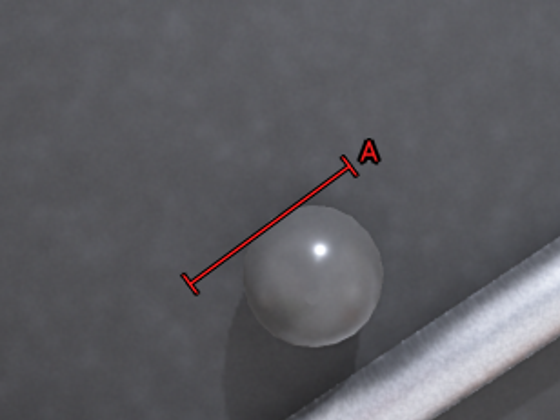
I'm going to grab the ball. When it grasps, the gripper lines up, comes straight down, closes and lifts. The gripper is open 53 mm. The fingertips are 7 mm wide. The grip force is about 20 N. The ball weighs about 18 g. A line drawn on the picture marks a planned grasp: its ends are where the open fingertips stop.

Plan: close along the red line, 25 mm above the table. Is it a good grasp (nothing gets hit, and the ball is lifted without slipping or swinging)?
No
